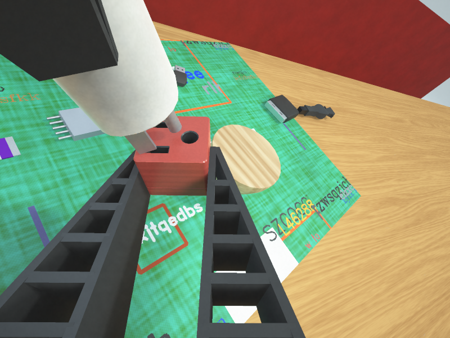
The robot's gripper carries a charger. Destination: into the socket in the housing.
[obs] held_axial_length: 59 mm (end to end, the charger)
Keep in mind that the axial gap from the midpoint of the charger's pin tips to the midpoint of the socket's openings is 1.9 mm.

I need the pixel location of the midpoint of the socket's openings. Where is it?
(174, 136)
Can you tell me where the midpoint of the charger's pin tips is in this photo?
(160, 133)
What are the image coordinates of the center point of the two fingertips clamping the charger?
(89, 24)
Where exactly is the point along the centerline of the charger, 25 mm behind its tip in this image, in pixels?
(124, 75)
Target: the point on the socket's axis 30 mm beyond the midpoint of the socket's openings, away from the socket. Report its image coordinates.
(157, 60)
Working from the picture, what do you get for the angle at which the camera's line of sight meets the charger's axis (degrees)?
47.9°
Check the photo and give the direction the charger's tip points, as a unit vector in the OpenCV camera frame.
[0.19, 0.53, 0.83]
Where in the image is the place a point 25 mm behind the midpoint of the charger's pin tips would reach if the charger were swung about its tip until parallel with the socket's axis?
(143, 71)
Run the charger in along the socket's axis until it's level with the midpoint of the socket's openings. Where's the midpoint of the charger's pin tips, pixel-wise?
(161, 137)
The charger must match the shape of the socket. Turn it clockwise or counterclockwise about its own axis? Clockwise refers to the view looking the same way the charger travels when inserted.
clockwise
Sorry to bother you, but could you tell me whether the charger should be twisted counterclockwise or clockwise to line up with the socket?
Clockwise
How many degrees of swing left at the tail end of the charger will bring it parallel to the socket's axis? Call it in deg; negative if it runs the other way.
-12.7
